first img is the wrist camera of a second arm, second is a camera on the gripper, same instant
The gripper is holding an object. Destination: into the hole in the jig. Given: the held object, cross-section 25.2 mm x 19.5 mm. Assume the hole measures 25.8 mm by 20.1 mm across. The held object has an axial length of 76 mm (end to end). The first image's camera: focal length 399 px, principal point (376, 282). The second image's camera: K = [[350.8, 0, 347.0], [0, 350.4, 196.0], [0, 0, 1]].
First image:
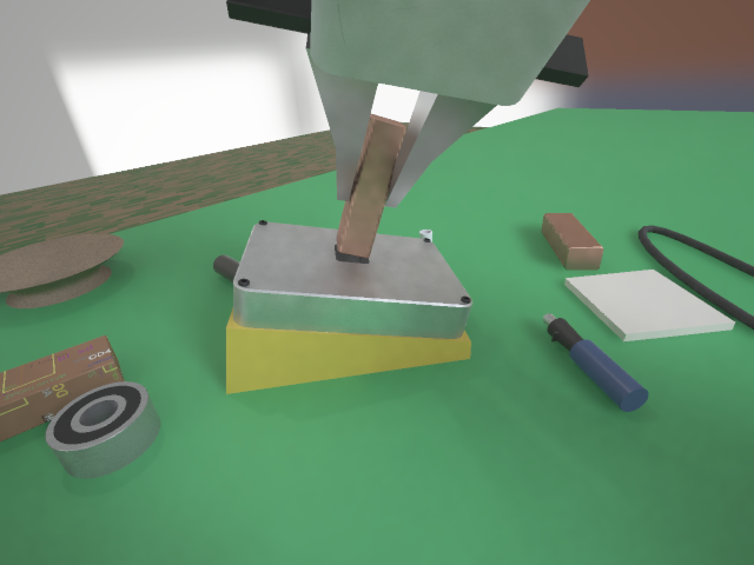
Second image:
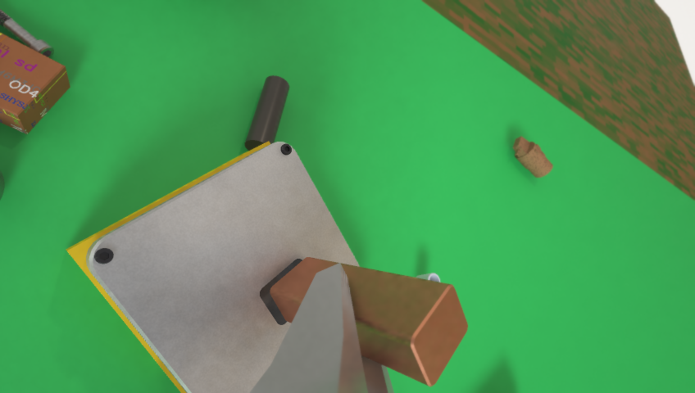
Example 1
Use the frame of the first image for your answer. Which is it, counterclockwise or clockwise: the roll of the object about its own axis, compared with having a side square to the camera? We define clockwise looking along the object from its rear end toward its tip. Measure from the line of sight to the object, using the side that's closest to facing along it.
counterclockwise
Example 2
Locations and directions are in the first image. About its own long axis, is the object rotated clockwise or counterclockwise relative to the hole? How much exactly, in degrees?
0 degrees
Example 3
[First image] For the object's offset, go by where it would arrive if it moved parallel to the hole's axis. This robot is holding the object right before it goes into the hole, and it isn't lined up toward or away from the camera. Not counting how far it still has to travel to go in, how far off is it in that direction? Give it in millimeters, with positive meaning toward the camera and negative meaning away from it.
-3 mm
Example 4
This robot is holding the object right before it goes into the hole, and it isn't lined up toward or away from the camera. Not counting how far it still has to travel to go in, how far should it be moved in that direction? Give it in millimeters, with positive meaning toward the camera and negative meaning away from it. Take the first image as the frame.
+3 mm
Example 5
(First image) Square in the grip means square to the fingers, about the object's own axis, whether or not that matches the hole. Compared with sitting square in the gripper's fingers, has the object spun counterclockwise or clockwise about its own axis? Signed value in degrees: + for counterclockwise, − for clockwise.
+2
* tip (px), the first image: (352, 247)
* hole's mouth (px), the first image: (351, 253)
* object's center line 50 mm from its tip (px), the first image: (374, 167)
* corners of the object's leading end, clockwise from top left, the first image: (336, 237), (364, 243), (368, 258), (338, 252)
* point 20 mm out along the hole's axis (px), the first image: (356, 222)
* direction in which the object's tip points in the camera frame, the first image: [-0.27, 0.86, 0.43]
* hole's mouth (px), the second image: (290, 290)
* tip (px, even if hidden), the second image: (298, 288)
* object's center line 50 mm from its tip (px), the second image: (379, 313)
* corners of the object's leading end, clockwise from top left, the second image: (268, 289), (308, 256), (323, 286), (287, 321)
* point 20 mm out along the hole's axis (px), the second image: (314, 295)
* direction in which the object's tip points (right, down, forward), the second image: [-0.67, 0.01, 0.74]
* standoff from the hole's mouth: 3 mm
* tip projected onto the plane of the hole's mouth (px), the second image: (294, 287)
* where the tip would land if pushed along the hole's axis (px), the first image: (351, 251)
